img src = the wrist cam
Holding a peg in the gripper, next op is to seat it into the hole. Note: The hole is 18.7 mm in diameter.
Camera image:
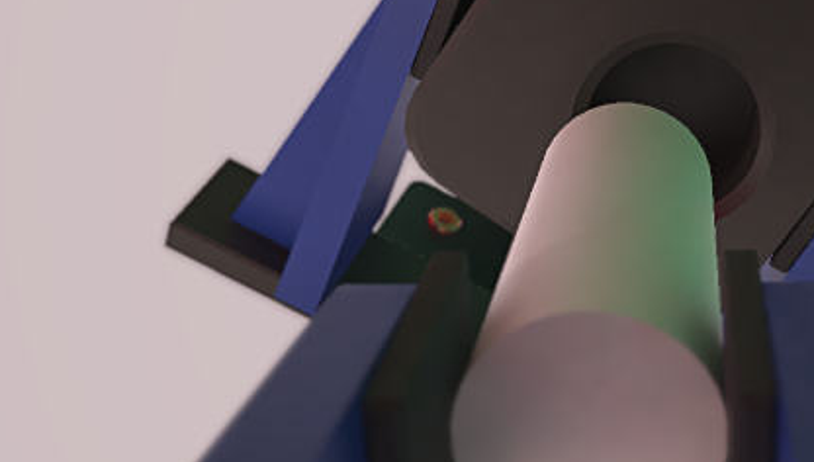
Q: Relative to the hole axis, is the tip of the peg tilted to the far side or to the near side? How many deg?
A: 1 deg to the near side
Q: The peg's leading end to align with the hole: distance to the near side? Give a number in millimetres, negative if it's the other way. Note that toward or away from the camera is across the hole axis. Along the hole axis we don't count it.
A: 3
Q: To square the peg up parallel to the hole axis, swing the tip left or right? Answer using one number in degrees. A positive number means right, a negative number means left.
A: 0
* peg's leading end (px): [625, 186]
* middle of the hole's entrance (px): [673, 133]
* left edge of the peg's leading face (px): [540, 179]
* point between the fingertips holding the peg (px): [599, 353]
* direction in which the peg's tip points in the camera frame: [-0.01, -0.30, 0.95]
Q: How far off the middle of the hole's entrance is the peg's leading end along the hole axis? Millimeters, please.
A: Can't tell exactly when looking along the axis: probably 0 to 15 mm. A side view would help.
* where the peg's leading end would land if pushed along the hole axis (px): [630, 154]
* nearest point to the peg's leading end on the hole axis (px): [672, 163]
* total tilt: 1 deg
